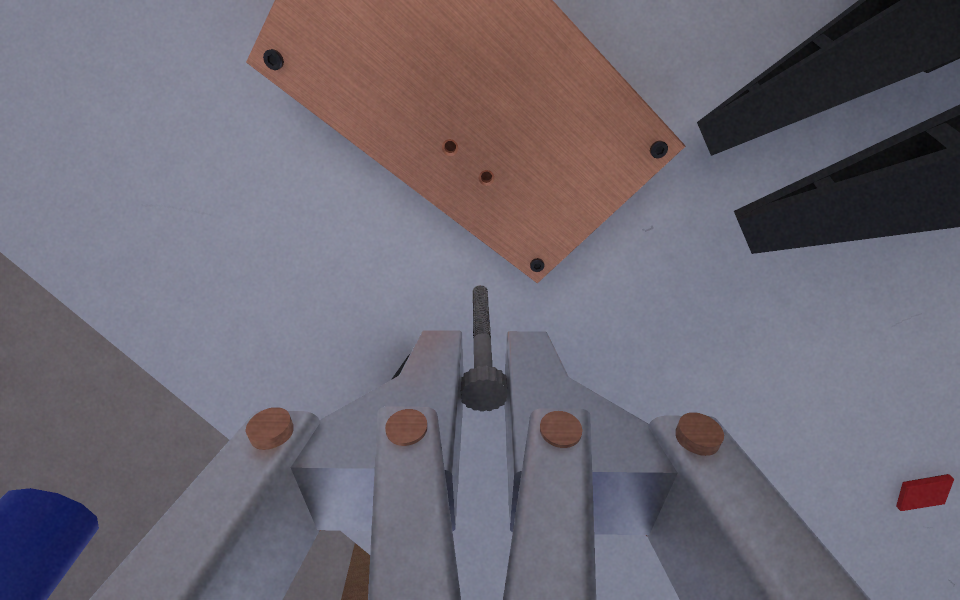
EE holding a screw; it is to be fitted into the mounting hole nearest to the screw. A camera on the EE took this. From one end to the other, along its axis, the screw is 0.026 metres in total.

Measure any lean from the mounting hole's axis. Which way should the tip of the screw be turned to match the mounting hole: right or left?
Right
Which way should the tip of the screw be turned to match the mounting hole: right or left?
Right
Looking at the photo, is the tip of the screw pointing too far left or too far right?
It's pointing too far left.
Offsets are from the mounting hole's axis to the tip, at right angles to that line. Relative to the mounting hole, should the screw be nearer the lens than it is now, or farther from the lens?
Nearer
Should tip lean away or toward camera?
away
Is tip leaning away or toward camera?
toward
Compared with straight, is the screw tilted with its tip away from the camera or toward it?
It's tilted with its tip toward the camera.
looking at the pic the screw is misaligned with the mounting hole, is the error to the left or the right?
to the left
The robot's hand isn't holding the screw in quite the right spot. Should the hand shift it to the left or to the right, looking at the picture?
It should shift it to the right.
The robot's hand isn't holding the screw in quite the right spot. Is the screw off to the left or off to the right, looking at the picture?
It's off to the left.
